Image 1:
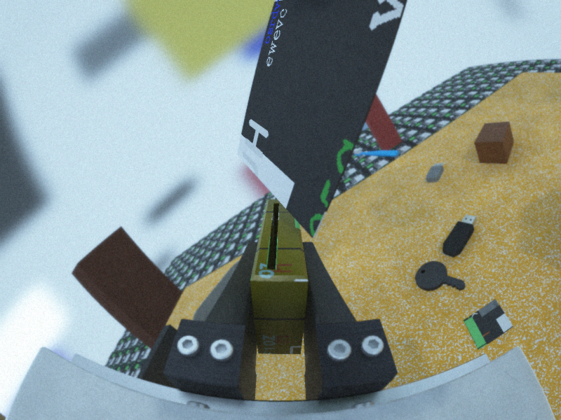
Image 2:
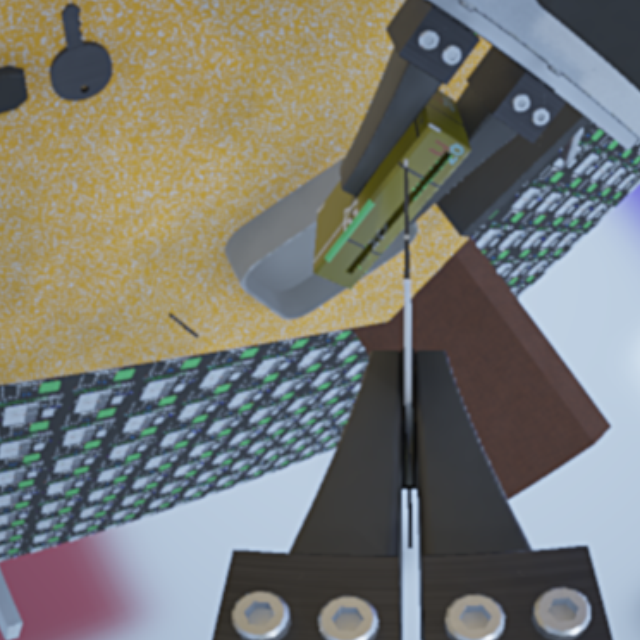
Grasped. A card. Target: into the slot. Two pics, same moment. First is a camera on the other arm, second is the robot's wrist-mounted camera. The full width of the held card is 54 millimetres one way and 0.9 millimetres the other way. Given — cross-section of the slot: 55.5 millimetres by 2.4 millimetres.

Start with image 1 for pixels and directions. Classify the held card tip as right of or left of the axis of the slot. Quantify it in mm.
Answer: left, 2 mm
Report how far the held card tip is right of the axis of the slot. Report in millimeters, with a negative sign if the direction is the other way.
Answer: -2
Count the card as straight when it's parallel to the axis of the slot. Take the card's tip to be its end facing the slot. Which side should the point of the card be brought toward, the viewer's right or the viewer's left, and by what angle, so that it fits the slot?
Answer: The viewer's right, 14°
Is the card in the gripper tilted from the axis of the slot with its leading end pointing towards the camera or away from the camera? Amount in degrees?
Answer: away, 15 degrees
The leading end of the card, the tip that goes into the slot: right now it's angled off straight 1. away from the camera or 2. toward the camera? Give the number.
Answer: 1
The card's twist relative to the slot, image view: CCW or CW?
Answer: CCW
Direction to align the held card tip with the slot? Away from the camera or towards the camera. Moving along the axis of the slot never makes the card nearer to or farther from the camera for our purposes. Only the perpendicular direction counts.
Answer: away
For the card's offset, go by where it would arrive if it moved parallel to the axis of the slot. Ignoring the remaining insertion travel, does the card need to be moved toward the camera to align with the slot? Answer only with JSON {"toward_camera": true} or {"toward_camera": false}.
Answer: {"toward_camera": false}
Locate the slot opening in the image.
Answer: x=274, y=226
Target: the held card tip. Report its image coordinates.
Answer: x=267, y=187
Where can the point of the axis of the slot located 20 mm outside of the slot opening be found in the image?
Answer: x=274, y=175
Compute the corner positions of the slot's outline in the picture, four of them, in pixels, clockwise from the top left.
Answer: x=274, y=202, x=279, y=202, x=275, y=268, x=266, y=268
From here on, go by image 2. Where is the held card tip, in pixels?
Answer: x=406, y=250
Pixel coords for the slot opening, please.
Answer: x=395, y=217
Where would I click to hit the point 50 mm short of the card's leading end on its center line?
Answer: x=407, y=331
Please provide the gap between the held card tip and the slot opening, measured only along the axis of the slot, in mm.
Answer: 16 mm
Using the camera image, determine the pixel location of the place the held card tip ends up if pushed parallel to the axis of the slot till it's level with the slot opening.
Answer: x=403, y=218
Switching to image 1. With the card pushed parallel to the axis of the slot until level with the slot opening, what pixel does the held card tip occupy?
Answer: x=268, y=227
